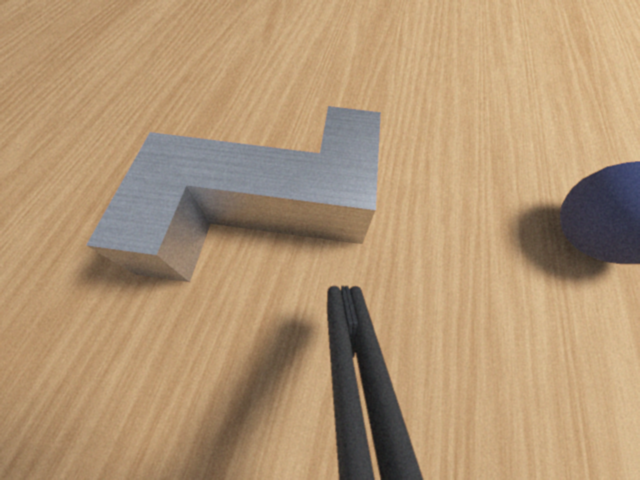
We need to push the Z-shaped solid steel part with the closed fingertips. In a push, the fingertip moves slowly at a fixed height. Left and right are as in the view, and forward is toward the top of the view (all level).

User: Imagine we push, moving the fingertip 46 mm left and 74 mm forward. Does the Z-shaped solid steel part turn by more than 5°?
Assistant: Yes

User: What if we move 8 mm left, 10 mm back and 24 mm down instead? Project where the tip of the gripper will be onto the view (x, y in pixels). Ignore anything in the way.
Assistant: [320, 334]

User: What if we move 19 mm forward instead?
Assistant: [342, 255]

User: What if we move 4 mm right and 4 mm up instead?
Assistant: [355, 297]

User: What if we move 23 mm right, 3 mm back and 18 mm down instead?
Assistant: [390, 316]

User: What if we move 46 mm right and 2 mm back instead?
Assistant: [458, 305]

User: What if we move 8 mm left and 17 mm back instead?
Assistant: [323, 346]
